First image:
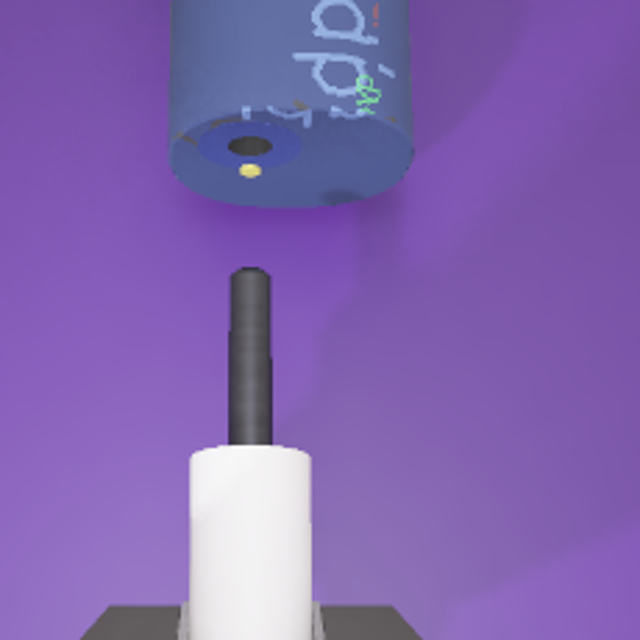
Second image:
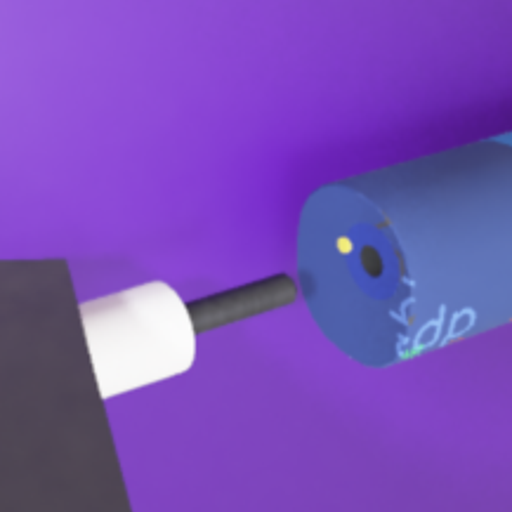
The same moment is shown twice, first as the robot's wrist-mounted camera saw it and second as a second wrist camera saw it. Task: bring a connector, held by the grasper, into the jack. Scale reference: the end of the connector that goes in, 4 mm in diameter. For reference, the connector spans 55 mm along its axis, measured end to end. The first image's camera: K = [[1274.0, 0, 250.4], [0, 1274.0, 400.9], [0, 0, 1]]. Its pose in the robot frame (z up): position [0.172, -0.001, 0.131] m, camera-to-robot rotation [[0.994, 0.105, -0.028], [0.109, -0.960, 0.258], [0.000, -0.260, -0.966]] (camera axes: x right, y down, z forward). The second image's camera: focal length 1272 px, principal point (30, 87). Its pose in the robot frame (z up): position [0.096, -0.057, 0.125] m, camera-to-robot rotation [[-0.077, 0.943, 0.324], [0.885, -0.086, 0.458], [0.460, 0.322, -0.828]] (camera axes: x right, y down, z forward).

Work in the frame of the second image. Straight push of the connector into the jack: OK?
Yes. It's lined up and straight, so slide it straight in.
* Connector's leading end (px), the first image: (250, 272)
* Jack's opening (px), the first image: (250, 146)
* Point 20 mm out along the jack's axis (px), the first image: (250, 343)
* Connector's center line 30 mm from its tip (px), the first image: (250, 591)
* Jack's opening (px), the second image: (371, 261)
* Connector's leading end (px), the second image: (289, 287)
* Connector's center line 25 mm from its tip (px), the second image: (116, 342)
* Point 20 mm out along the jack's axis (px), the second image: (243, 301)
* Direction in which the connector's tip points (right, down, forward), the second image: [0.89, -0.19, 0.42]
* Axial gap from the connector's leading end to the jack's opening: 13 mm
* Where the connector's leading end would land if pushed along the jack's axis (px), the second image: (371, 261)
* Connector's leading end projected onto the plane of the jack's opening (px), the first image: (250, 146)

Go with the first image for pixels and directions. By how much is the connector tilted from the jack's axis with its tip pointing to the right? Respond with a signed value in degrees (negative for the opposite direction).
0

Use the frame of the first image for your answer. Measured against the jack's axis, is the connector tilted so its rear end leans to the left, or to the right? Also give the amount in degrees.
0°
